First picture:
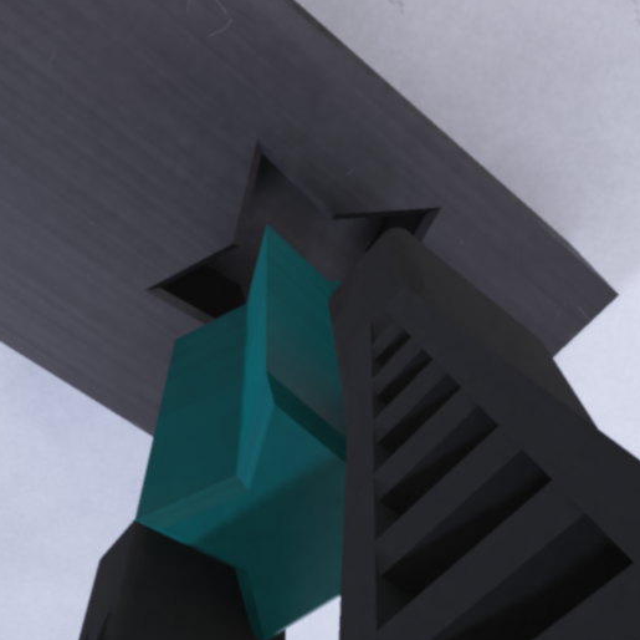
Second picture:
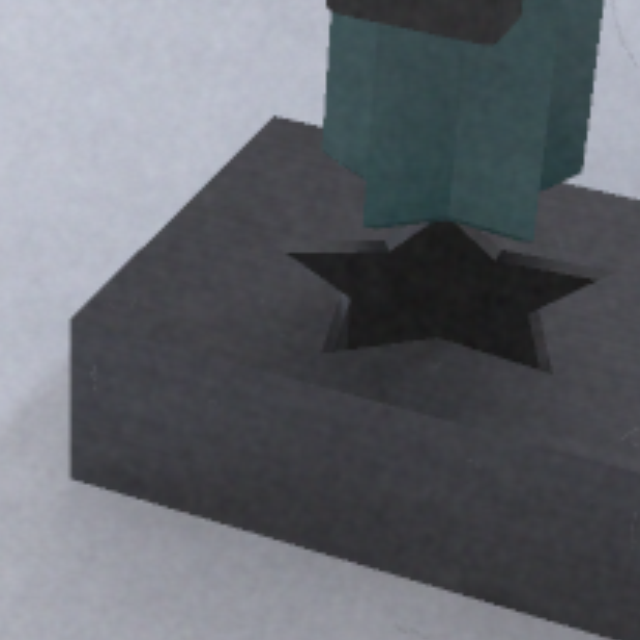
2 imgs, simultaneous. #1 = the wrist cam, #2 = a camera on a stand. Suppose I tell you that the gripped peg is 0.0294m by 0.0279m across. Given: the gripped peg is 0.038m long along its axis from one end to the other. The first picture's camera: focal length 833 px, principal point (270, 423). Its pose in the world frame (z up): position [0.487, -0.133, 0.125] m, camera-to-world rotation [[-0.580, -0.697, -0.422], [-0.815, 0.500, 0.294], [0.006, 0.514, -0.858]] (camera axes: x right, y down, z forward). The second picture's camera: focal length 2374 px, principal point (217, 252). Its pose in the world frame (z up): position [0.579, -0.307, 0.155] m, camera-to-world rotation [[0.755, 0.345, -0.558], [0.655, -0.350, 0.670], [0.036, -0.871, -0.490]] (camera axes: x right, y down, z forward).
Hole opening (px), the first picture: (302, 295)
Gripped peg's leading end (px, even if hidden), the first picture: (301, 339)
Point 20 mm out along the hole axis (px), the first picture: (308, 362)
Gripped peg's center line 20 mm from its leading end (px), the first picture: (308, 424)
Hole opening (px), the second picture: (440, 284)
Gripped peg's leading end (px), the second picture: (449, 190)
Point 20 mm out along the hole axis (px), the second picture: (455, 125)
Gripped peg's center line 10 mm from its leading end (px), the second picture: (457, 108)
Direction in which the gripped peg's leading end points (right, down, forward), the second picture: [-0.04, 0.87, 0.48]
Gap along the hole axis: 11 mm
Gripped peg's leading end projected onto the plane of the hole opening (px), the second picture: (441, 279)
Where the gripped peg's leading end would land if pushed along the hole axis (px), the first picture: (298, 303)

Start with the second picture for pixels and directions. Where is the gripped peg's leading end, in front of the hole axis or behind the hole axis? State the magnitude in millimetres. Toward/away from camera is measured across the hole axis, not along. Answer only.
1 mm behind

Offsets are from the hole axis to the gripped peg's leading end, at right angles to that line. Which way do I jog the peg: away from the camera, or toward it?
toward

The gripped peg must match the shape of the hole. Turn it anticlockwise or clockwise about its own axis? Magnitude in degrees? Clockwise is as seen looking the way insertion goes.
0°

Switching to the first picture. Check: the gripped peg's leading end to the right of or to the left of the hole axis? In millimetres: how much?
1 mm left

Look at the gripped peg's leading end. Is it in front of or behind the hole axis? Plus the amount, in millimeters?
1 mm behind

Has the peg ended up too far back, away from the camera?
Yes
